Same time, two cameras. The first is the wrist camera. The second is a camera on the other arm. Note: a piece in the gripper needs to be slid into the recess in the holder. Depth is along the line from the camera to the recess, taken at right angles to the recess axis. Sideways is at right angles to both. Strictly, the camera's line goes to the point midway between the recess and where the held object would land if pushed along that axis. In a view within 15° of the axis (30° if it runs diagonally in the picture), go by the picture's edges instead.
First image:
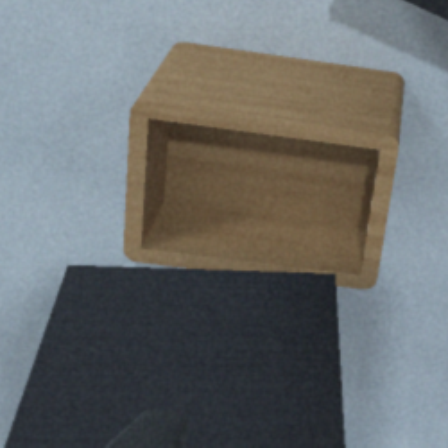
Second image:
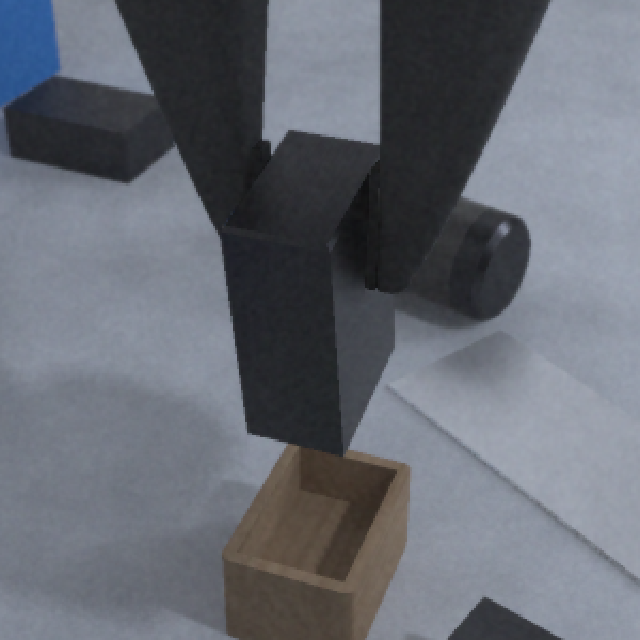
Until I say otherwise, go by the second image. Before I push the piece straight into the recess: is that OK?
No. Swing the piece's tail end 3 degrees right and 7 degrees away from the camera, pivoting on its leading end. Move the piece 2 mm towards the camera. Then guide it straight in.
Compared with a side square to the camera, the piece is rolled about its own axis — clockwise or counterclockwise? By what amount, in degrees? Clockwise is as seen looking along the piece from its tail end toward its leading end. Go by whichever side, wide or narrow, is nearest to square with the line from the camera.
Clockwise, 24 degrees
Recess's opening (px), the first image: (258, 199)
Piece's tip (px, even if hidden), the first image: (200, 329)
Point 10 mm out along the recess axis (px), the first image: (246, 237)
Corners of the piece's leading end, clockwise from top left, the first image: (76, 266), (328, 274), (312, 386), (73, 384)
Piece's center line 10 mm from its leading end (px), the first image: (193, 388)
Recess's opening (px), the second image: (320, 509)
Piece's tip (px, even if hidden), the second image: (323, 391)
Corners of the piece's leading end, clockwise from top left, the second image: (308, 333), (390, 351), (341, 455), (253, 434)
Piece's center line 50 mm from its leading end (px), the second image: (308, 190)
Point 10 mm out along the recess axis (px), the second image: (320, 473)
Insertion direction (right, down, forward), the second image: [-0.01, 0.85, 0.53]
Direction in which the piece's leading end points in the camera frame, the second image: [0.05, 0.77, 0.64]
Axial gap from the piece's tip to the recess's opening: 31 mm
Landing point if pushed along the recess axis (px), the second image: (323, 504)
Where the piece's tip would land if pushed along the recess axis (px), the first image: (247, 198)
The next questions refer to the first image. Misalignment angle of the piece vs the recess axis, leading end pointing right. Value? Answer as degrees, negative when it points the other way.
-8
